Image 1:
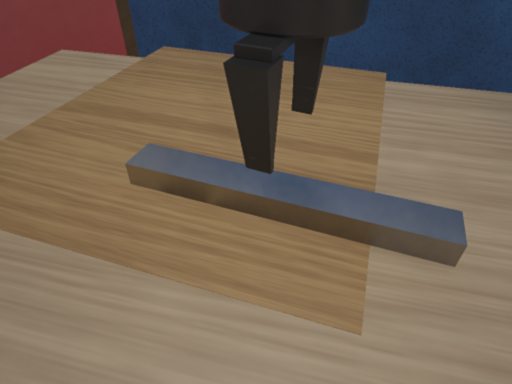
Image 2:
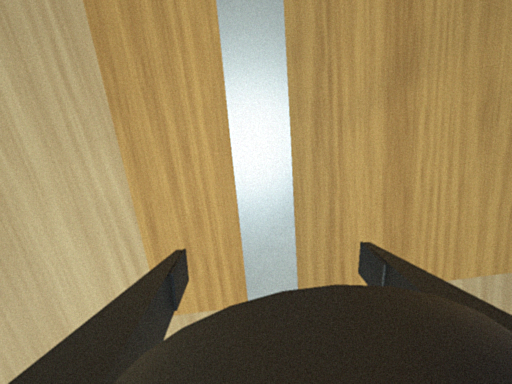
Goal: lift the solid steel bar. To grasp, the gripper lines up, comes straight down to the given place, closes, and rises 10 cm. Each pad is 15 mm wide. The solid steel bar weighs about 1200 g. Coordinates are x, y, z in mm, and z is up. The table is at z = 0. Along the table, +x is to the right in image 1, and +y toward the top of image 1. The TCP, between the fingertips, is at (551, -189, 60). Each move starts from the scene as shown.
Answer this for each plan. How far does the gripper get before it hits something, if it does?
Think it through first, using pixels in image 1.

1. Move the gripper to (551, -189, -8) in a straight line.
Path of the gripper's tip: (283, 137) to (278, 214)
Height above the table: 60 mm to -8 mm
After 60 mm, a finger hits the table at (286, 176).
Answer: About 60 mm

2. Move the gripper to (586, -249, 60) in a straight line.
Path of the gripper's tip: (283, 137) to (360, 198)
Height above the table: 60 mm to 60 mm
Nothing is in the way.
Answer: All the way

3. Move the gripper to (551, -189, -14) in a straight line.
Path of the gripper's tip: (283, 137) to (277, 220)
Height above the table: 60 mm to -14 mm
After 60 mm, a finger hits the table at (286, 176).
Answer: About 60 mm
